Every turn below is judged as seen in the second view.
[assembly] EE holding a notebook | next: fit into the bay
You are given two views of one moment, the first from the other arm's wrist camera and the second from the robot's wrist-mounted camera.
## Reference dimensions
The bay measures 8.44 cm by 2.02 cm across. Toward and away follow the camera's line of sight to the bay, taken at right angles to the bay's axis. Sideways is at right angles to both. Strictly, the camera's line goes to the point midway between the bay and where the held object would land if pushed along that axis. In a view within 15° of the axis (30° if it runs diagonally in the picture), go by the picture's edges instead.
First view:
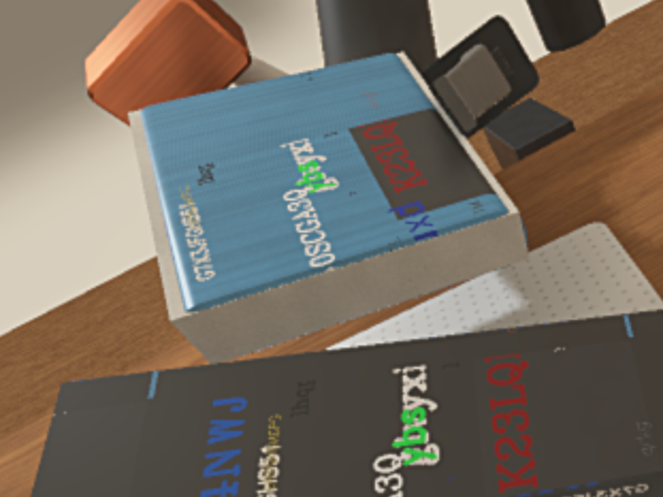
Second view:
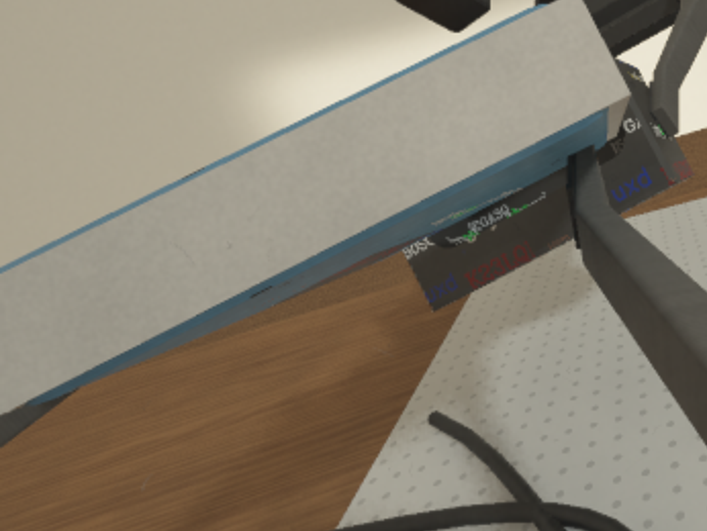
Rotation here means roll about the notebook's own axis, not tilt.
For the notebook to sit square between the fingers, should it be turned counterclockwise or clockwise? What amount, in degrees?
Clockwise, 20°
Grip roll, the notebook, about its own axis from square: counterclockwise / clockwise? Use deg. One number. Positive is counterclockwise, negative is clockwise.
20
